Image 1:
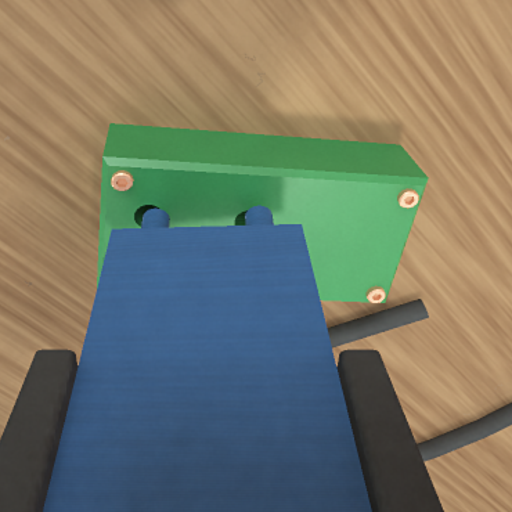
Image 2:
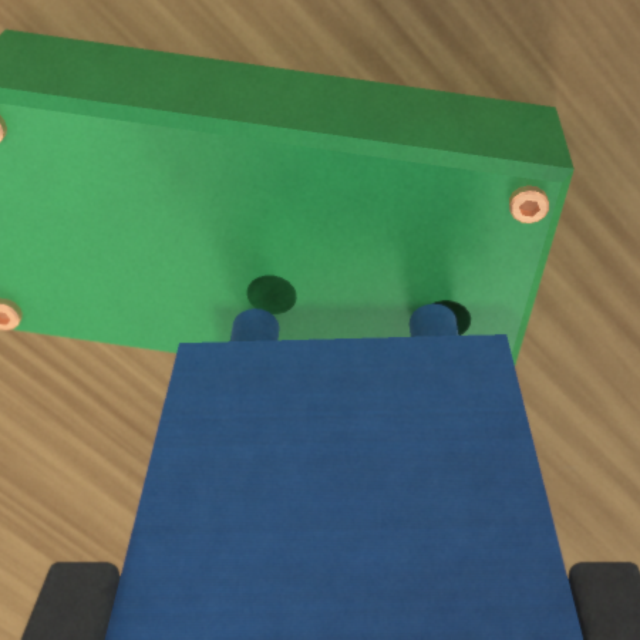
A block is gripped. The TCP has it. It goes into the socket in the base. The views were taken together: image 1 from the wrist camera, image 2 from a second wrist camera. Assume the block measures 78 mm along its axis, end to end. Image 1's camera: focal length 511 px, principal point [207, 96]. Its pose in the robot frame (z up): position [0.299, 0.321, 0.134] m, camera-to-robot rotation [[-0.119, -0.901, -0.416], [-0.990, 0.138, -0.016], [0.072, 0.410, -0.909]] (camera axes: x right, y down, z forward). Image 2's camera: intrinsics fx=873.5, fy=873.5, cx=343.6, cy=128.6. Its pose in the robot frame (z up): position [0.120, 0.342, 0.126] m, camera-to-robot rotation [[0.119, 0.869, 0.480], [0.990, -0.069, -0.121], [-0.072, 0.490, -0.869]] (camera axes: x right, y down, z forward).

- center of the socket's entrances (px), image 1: [199, 219]
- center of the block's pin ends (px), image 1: [207, 216]
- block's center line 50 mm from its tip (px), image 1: [207, 397]
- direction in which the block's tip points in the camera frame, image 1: [0.00, -0.45, 0.89]
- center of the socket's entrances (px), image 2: [358, 307]
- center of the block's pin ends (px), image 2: [344, 322]
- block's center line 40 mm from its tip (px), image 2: [344, 547]
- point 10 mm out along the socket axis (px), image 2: [354, 352]
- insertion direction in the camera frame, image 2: [0.07, -0.49, 0.87]
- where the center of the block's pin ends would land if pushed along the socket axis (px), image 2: [344, 316]
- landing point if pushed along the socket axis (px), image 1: [207, 213]
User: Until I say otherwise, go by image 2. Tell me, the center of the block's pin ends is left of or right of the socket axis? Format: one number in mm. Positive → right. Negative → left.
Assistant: -2.0
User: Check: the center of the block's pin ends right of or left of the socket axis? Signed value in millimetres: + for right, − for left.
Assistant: -2.0
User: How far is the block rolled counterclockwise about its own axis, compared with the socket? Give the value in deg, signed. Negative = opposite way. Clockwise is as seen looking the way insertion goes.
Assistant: 9.0
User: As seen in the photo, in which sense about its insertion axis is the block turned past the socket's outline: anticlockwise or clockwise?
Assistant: anticlockwise
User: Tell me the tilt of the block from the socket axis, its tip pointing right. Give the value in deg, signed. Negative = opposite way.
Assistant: -3.9
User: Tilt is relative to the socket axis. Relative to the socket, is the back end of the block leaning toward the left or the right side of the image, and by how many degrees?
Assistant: Toward the right side, 3.9 degrees
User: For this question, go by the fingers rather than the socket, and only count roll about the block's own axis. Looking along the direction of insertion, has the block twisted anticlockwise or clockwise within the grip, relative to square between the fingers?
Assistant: anticlockwise
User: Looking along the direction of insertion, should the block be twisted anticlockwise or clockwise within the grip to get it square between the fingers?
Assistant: clockwise
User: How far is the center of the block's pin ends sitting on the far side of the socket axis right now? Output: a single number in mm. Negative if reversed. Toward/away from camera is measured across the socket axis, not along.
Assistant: 2.1
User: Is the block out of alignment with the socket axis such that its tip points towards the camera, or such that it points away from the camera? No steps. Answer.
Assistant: away
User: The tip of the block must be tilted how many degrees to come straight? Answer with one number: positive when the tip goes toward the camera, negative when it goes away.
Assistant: +2.9°
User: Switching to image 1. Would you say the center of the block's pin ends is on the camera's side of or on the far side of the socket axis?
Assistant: camera's side
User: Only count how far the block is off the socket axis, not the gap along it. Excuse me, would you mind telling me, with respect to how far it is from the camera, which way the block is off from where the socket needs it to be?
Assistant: Too near the camera
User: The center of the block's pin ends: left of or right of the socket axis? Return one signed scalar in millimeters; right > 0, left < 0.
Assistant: 2.3
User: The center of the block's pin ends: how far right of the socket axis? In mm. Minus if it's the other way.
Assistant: 2.3
